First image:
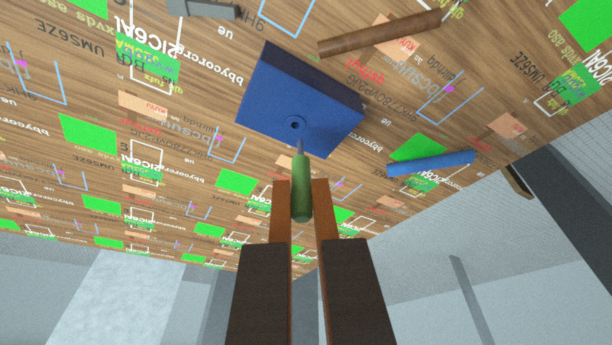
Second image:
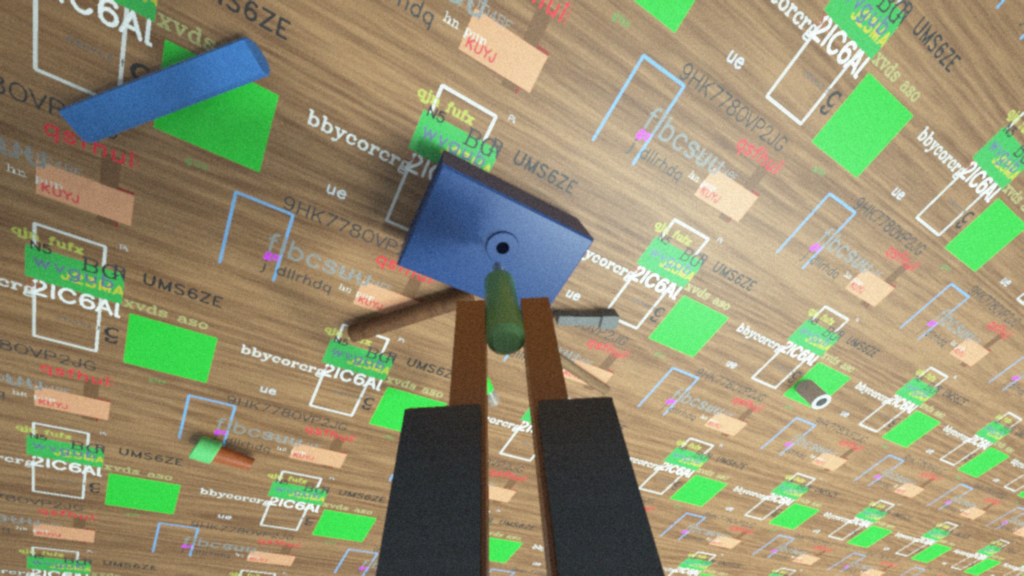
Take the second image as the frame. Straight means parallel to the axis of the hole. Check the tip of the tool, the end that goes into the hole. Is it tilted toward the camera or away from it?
Away from it
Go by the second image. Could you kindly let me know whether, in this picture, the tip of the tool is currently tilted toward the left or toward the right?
The tip is tilted toward the right.
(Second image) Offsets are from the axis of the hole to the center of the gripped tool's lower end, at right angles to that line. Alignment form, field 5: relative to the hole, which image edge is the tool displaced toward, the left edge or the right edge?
Left edge
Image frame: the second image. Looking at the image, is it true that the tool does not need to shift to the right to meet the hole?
No
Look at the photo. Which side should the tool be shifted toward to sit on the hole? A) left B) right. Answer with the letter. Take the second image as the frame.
B
